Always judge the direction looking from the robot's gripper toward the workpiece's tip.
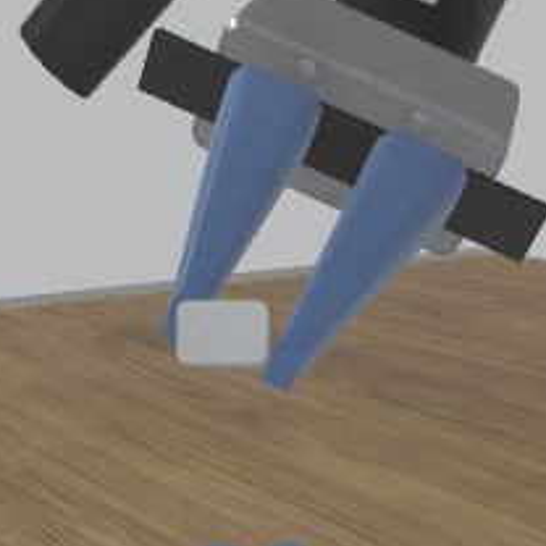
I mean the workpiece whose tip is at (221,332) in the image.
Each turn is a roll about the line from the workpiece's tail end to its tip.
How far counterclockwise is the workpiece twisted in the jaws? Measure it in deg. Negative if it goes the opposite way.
-24
